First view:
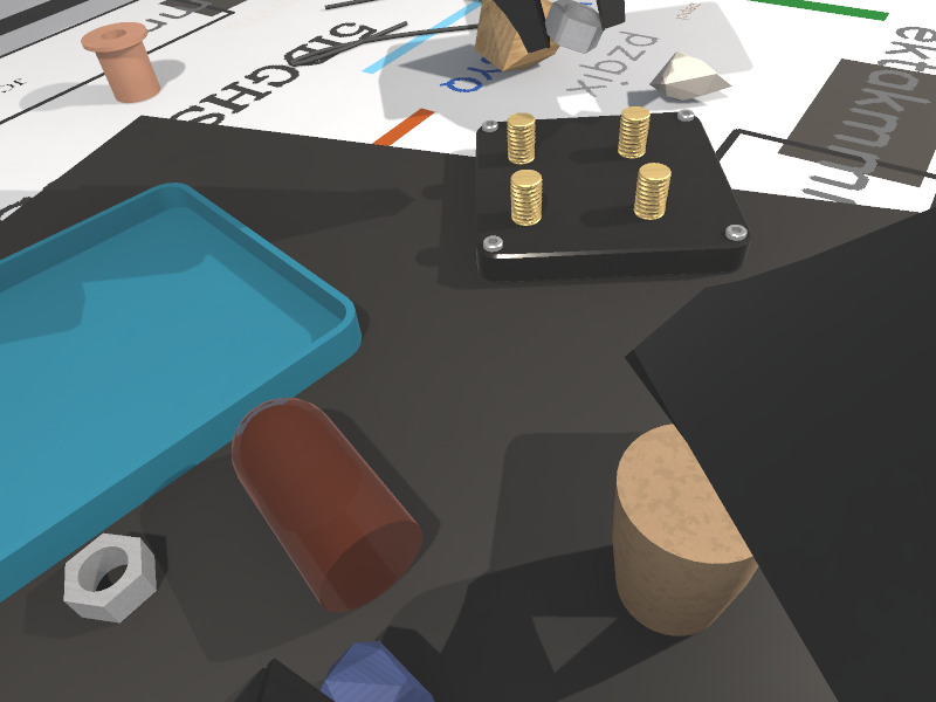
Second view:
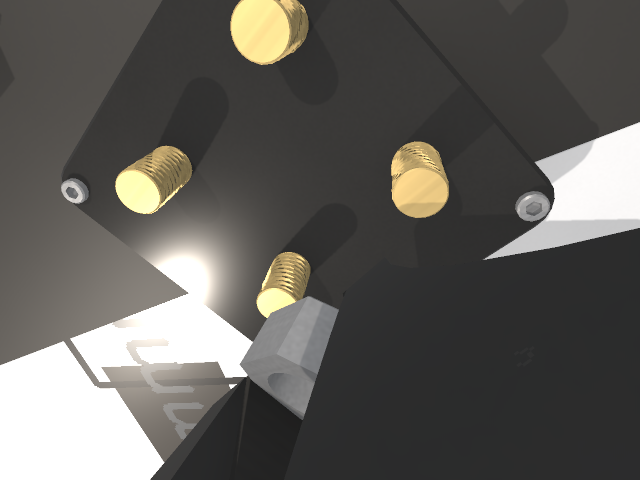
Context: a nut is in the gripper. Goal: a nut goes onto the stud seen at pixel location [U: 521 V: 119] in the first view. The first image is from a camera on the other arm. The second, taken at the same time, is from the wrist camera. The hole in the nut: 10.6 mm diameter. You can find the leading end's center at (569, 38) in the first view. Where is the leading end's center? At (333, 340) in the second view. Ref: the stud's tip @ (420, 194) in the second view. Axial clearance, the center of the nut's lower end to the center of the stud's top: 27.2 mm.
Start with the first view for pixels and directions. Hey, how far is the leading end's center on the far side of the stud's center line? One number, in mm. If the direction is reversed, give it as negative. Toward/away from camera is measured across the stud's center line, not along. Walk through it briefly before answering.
The first view: leading end at (569, 38), stud at (521, 119)
The second view: leading end at (333, 340), stud at (420, 194)
Let g be the gap along the axis, d the offset away from the first view's camera, and s the offset to the right in the first view
s ≈ 15.5 mm
In the first view it looks 23.5 mm out along the axis: 0.88 g + 0.47 d - 0.02 s = 23.5
In the second view it looks 17.3 mm out along the axis: 0.42 g + 0.81 d + 0.42 s = 17.3
Solving: g = 27.6 mm, d = -1.0 mm
Answer: -1.0
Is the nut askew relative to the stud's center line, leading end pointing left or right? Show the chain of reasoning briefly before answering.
Leading end at (569, 38)
10 mm back along its center line: (582, 7)
If it were straight, that would be at (570, 5)
The difference has a component of 12.0 px right
At about 3.3 px/mm, that's 12.0 / 3.3 = 3.6 mm
Its tail end leans asin(3.6 / 10) = 21° that way, so its leading end points left
Answer: Left
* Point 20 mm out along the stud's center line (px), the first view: (520, 61)
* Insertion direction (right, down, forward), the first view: [0.06, 0.69, 0.72]
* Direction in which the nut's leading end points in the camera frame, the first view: [-0.30, 0.65, 0.70]
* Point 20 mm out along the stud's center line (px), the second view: (430, 256)
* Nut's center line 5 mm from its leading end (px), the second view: (318, 373)
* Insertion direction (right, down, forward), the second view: [0.16, -0.50, 0.85]
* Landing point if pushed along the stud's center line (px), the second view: (350, 237)
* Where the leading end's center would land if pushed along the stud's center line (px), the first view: (565, 119)
